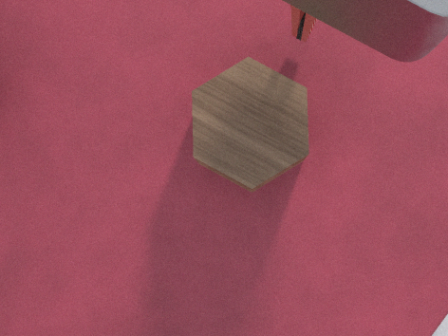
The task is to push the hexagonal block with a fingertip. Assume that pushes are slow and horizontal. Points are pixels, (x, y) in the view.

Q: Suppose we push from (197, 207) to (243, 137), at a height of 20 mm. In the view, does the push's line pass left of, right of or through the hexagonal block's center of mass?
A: Through it

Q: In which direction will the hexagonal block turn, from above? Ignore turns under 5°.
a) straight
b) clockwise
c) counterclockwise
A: a
